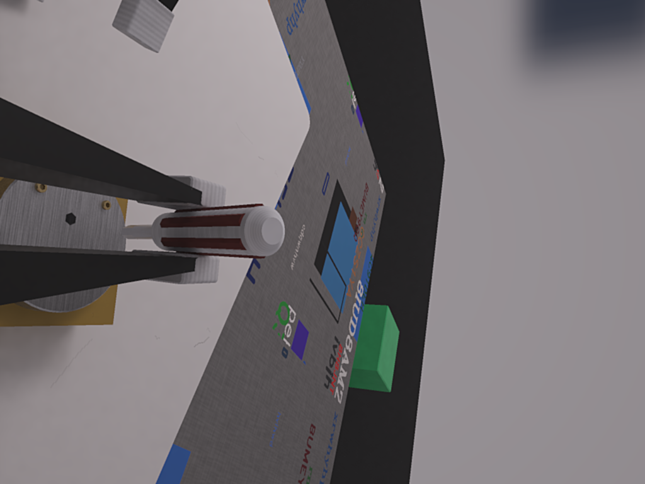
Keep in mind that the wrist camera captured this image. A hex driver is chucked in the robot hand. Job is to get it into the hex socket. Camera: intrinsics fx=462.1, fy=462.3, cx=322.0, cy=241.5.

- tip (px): (127, 232)
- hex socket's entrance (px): (70, 218)
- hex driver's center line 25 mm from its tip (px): (156, 231)
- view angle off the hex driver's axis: 22°
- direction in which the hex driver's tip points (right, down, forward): [-0.70, -0.01, 0.71]
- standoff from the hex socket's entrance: 39 mm
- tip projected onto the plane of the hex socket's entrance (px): (57, 232)

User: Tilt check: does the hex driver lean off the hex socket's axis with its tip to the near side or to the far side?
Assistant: far side

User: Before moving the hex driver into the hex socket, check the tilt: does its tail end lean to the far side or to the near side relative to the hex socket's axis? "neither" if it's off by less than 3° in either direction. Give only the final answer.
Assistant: near side

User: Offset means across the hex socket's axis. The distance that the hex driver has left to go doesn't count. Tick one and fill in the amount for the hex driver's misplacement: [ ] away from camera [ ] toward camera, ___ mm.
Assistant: Toward camera, 7 mm

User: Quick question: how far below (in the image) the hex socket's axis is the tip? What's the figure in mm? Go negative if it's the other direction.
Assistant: +6

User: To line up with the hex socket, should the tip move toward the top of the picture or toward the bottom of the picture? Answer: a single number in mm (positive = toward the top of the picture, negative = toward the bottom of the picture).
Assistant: +6

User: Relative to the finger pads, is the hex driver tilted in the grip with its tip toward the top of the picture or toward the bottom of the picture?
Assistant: down
